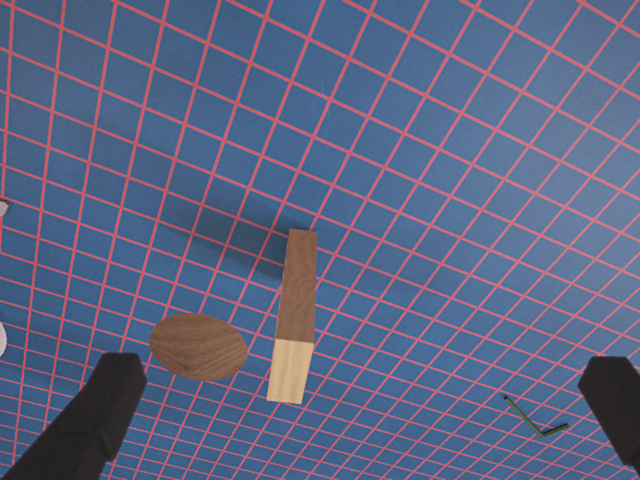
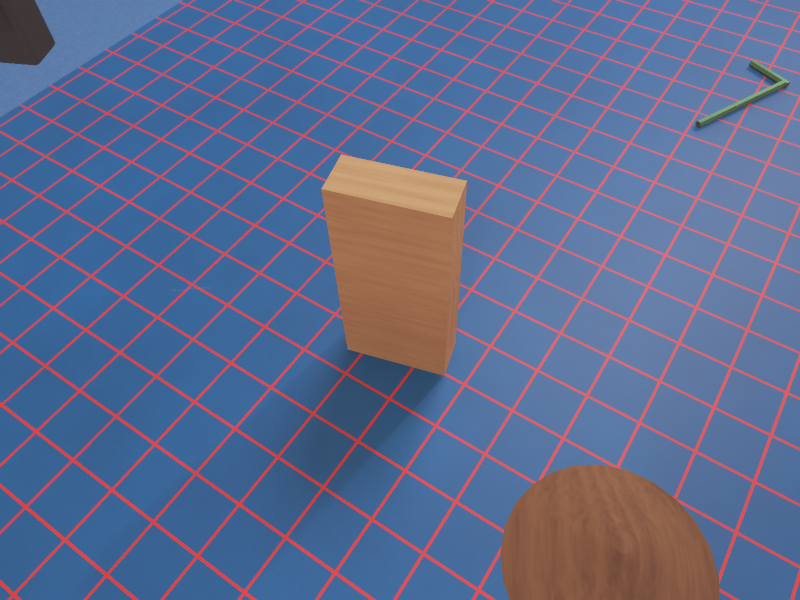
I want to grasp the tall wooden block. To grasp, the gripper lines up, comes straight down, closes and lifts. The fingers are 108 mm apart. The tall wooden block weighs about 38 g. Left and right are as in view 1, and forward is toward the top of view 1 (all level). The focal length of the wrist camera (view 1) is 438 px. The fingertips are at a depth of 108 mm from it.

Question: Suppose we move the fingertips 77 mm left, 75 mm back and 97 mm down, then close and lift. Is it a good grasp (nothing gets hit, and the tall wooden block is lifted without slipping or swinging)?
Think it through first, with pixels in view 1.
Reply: Open fingertips: [93, 318] and [297, 319]
Their height above the table: 54 mm
Way in: a finger hits the tall wooden block at [296, 381].
Answer: No

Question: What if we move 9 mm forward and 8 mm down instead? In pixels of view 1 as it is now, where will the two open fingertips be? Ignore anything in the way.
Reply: [147, 319] and [577, 322]

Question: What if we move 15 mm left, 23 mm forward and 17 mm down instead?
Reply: [88, 252] and [519, 254]

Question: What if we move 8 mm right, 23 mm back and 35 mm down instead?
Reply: [218, 333] and [533, 335]

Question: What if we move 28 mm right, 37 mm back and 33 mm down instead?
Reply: [276, 365] and [579, 367]
